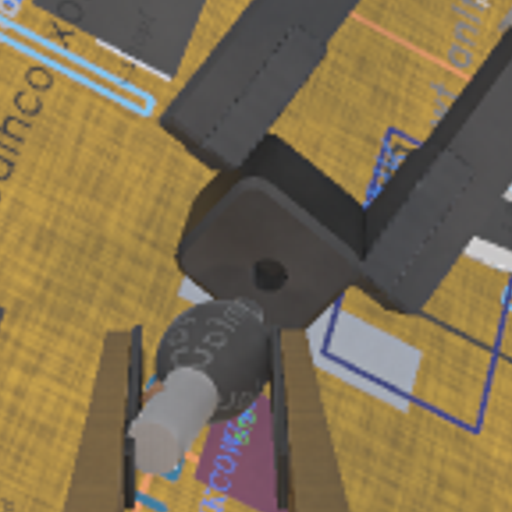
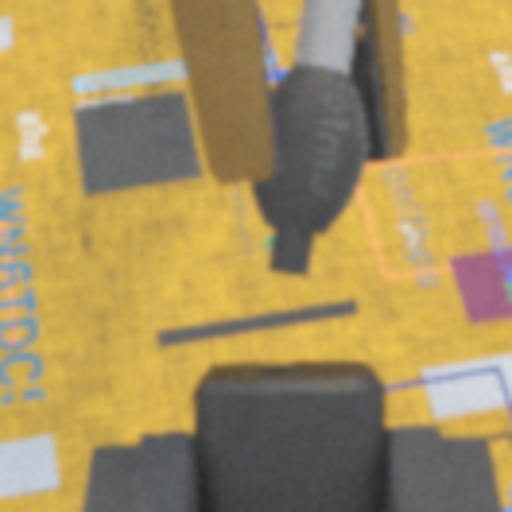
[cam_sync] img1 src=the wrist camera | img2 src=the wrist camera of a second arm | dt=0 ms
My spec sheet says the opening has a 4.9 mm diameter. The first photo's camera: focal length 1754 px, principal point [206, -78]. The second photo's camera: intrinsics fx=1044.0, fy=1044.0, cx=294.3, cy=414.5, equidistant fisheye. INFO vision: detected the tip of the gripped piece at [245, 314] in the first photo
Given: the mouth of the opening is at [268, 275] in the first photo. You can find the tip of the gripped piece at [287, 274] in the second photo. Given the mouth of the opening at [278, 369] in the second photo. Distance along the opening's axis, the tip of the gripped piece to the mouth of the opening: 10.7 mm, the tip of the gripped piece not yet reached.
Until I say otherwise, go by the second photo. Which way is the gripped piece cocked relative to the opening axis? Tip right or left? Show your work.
Tip at [287, 274]
30 mm back along its center line: [328, 16]
If it were straight, that would be at [281, 11]
The difference has a component of 47.7 px right
At about 8.85 px/mm, that's 47.7 / 8.85 = 5.4 mm
Its back end leans asin(5.4 / 30) = 10° that way, so its tip points left
So: Left
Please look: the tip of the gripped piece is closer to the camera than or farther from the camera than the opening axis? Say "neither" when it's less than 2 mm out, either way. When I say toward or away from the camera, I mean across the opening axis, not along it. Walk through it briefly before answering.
The second photo: tip at [287, 274], opening at [278, 369]
The first photo: tip at [245, 314], opening at [268, 275]
Let g be the gap along the axis, d the offset away from the second photo's camera, and s the offset to the right in the second photo
s ≈ 1.3 mm
In the second photo it looks 10.7 mm out along the axis: 0.99 g + 0.13 d = 10.7
In the first photo it looks 5.4 mm out along the axis: 0.47 g + 0.78 d - 0.42 s = 5.4
Solving: g = 10.6 mm, d = 1.2 mm
So: neither
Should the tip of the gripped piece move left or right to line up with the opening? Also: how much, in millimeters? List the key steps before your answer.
Tip at [287, 274], opening at [278, 369]
Gap along the axis ≈ 10.7 mm
Pushed straight in, it lands at [289, 368]
Its miss has a component of 11.4 px right
Scale that way ≈ 8.85 px/mm
Offset = 11.4 / 8.85 = 1.3 mm
So: Left, 1.3 mm
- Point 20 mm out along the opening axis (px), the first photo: [251, 352]
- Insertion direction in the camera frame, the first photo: [0.14, -0.28, 0.95]
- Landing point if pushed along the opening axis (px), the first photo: [255, 275]
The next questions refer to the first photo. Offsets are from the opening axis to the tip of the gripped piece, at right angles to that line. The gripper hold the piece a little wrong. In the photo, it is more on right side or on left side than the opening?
Left side
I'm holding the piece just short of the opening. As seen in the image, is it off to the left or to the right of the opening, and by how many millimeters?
To the left, 1.7 mm
